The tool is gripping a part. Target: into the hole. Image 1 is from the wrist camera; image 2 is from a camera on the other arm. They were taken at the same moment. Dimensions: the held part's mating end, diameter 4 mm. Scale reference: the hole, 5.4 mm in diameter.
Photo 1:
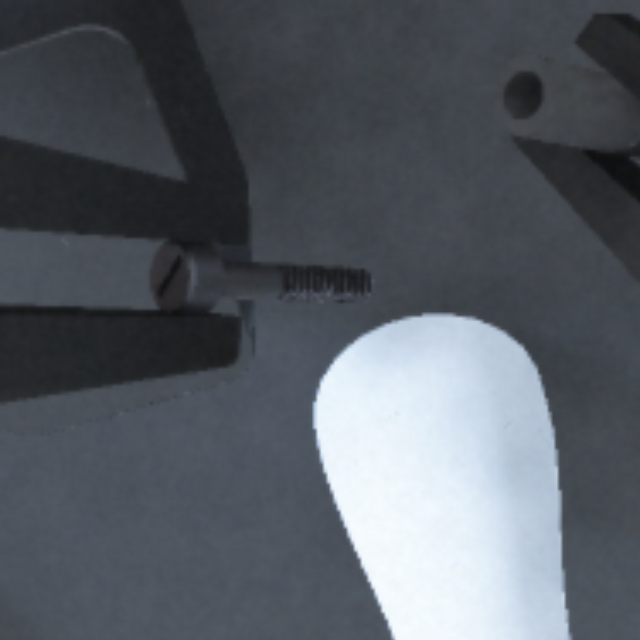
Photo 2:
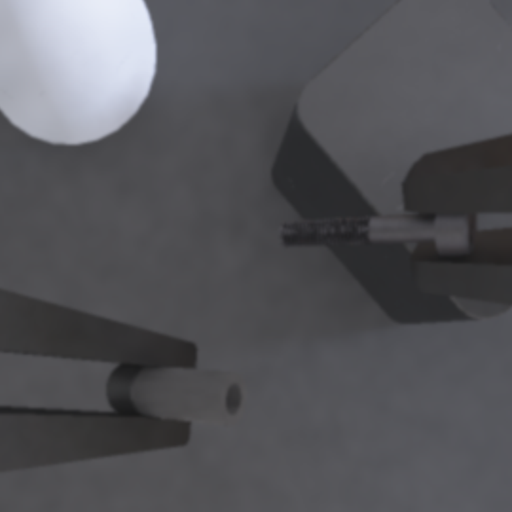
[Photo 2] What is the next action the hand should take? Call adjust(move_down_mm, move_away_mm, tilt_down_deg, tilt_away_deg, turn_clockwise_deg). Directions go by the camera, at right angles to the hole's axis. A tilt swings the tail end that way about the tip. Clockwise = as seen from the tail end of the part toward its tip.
adjust(26.5, 0.5, 0, 0, 0)

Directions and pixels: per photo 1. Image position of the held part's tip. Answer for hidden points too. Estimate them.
[362, 285]

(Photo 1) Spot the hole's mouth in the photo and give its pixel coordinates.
[523, 95]

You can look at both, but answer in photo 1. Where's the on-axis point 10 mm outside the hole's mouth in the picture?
[463, 82]

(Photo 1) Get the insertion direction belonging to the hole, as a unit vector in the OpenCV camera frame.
[0.76, 0.06, 0.65]

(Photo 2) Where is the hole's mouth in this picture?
[233, 399]

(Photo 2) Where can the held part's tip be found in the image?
[284, 234]

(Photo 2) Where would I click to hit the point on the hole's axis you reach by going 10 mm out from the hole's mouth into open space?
[289, 404]

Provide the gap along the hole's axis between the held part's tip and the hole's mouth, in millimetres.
8.3

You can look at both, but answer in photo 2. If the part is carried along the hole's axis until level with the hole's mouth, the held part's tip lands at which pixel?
[237, 236]

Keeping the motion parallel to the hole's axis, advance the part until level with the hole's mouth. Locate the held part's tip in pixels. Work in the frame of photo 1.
[411, 288]
